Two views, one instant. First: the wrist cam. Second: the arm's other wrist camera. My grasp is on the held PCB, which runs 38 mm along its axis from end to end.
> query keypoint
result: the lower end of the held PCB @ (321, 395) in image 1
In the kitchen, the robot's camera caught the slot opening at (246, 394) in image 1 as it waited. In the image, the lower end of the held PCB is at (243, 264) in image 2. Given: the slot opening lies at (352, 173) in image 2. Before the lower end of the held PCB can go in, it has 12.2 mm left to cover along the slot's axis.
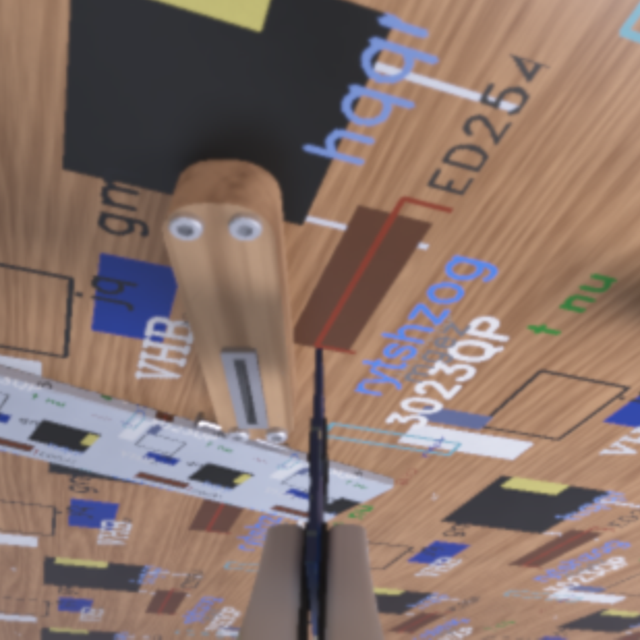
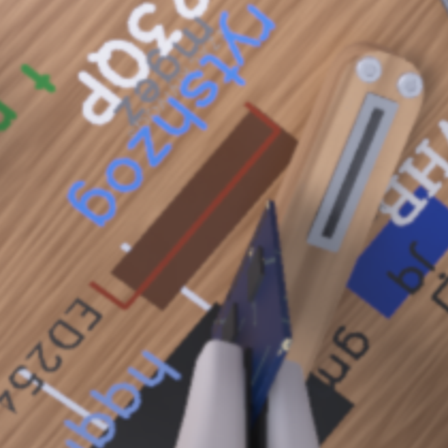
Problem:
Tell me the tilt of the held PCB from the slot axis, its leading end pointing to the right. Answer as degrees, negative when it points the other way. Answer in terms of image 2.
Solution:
+4
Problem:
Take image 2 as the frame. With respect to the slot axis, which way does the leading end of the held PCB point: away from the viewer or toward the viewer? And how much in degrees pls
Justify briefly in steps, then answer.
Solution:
If it were straight, the held PCB would be seen about 33° from end-on
It's seen about 38° from end-on
Its tail end leans 38 - 33 = 5° away from the viewer, so its leading end points toward the viewer
Answer: toward, 5 deg
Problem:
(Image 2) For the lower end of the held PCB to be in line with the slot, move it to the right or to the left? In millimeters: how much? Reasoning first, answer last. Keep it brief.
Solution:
Leading end at (243, 264), slot at (352, 173)
Gap along the axis ≈ 12.2 mm
Pushed straight in, it lands at (240, 234)
Its miss has a component of 125.4 px to the left
Scale that way ≈ 4.01 px/mm
Offset = 125.4 / 4.01 = 31.3 mm
Answer: right, 31.3 mm
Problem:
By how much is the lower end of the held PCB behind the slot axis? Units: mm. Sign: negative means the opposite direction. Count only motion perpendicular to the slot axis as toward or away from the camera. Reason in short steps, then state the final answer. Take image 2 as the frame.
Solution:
Image 2: leading end at (243, 264), slot at (352, 173)
Image 1: leading end at (321, 395), slot at (246, 394)
Let g be the gap along the axis, d the offset away from image 2's camera, and s the offset to the right in image 2
s ≈ -31.3 mm
In image 2 it looks 5.0 mm out along the axis: 0.48 g + 0.86 d + 0.18 s = 5.0
In image 1 it looks -1.0 mm out along the axis: 0.9 g - 0.3 d + 0.33 s = -1.0
Solving: g = 12.2 mm, d = 5.5 mm
Answer: +5.5
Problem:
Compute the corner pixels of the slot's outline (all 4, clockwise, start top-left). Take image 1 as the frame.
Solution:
(232, 359), (244, 359), (257, 424), (247, 424)
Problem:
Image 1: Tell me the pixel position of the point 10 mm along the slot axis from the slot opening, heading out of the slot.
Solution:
(241, 432)
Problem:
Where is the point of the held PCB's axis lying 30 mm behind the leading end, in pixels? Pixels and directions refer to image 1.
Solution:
(316, 549)
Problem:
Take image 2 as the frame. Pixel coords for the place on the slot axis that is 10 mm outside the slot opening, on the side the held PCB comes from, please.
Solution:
(363, 192)
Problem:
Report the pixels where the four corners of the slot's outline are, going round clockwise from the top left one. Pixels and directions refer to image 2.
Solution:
(374, 106), (385, 110), (331, 239), (320, 235)
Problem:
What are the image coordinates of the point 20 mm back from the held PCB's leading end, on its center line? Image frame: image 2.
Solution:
(245, 336)
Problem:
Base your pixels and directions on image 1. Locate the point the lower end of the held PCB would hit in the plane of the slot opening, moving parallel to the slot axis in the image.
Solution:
(322, 345)
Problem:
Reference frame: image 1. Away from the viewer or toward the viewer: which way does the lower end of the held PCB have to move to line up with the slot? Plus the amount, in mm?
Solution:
away, 26.0 mm
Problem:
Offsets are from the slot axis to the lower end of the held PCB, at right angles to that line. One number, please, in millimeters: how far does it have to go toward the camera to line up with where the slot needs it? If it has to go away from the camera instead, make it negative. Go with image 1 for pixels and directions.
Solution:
-26.0 mm
